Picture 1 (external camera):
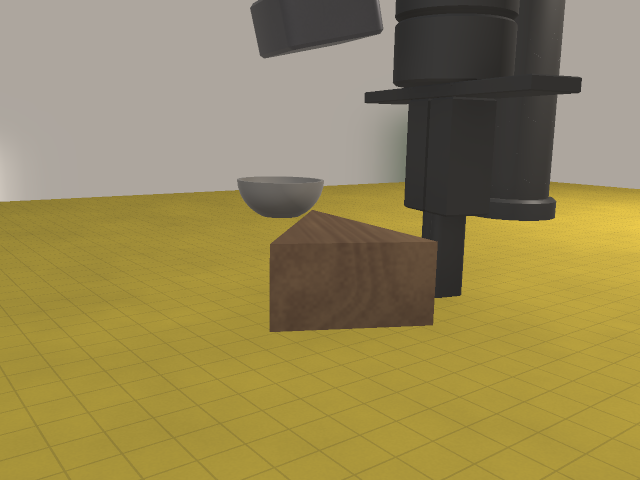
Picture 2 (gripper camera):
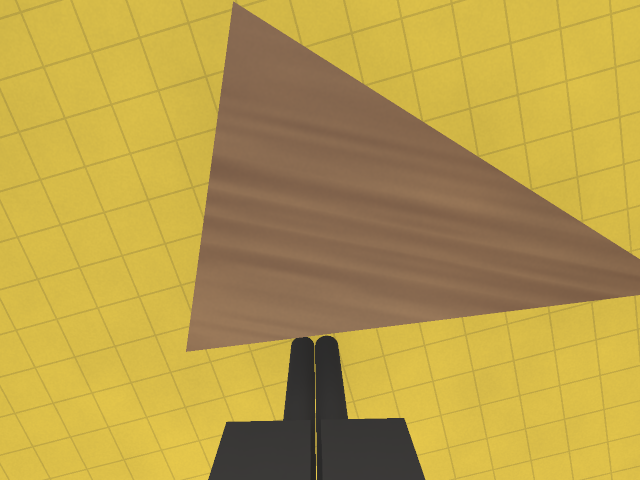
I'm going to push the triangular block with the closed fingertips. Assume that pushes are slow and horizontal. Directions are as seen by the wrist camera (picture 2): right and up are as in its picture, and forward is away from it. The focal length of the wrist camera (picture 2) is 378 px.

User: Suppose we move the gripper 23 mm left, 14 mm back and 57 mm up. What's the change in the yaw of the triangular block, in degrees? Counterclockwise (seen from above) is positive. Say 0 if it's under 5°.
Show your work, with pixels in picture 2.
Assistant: The push goes from (314, 361) to (235, 177).
In picture 2, it goes mostly up.
The center of mass is at (364, 213). Projected to the push's height, it's at (358, 206).
The push's line passes left of the center of mass.
Pushing up, left of the center of mass, turns it clockwise.
Answer: -45

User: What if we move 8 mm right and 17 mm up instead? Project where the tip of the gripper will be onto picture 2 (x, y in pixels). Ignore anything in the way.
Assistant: (338, 309)
